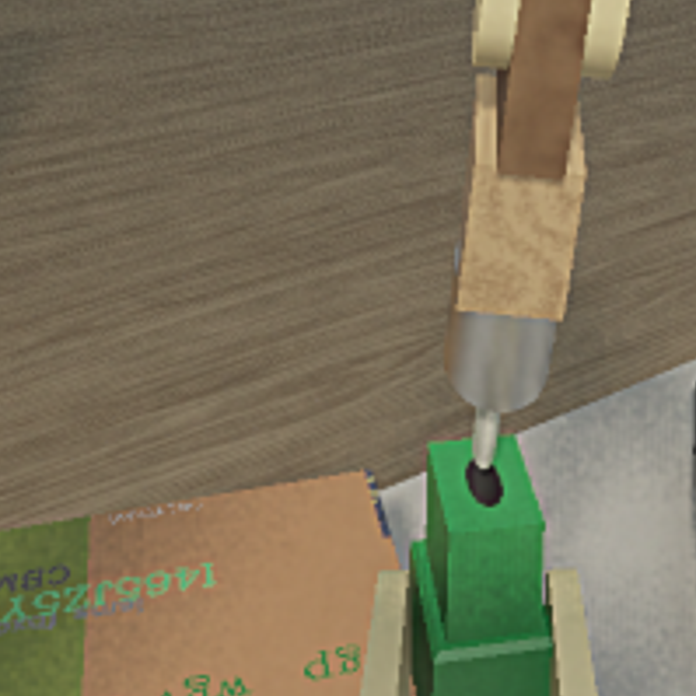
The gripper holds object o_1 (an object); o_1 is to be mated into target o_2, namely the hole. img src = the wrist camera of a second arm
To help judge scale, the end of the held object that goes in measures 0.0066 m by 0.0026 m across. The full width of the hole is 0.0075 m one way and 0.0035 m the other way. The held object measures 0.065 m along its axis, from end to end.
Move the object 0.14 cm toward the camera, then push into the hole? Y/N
No. Tilt the object's tail end 4.8° left and 7.7° away from the camera, pivoting on its tip. Roll it 11.3° counterclockwise, as seen from its tail end. Then make that move, and guide it straight in.

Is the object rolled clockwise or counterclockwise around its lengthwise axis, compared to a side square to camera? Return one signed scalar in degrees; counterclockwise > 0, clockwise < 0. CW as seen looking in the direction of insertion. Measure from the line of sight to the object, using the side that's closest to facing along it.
5.4
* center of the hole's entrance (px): [484, 481]
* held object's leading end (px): [483, 445]
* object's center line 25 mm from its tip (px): [510, 251]
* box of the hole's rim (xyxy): [466, 458, 501, 506]
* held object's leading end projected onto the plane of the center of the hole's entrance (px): [482, 472]
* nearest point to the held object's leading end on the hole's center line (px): [484, 454]
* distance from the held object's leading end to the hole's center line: 0.14 cm
